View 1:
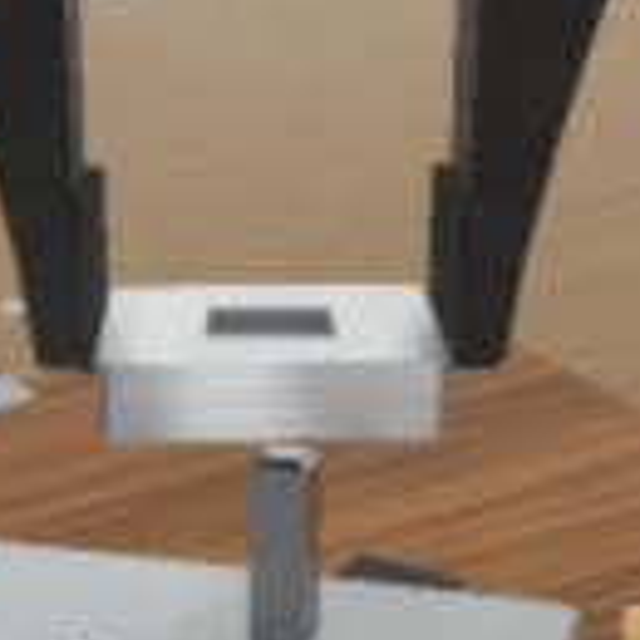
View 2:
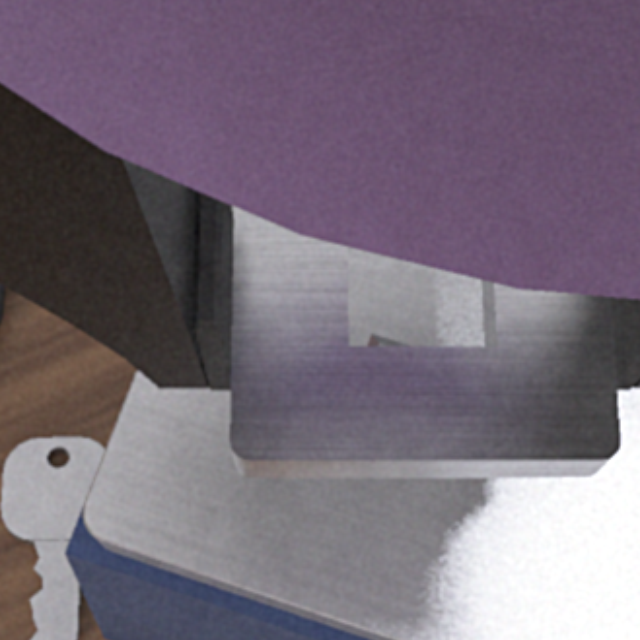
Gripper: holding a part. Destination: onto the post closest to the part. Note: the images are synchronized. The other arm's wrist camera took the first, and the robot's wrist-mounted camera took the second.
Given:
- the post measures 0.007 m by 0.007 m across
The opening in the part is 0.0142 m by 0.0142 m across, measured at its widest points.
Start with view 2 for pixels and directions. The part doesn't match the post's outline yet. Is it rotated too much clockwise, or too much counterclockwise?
It's rotated too much counterclockwise.

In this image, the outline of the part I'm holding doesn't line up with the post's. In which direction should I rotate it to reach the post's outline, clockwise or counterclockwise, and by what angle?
Clockwise, 18.6°.

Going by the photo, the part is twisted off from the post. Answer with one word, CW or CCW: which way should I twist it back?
CW

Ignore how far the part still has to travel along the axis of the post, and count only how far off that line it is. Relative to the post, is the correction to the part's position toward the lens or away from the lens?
Toward the lens

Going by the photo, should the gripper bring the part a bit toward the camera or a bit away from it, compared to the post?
A bit toward the camera, 4.7 mm.

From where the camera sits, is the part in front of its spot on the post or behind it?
behind

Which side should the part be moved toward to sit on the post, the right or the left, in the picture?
left

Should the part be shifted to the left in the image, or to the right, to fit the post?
It should be shifted to the left.

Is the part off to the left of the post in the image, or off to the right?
It's off to the right.
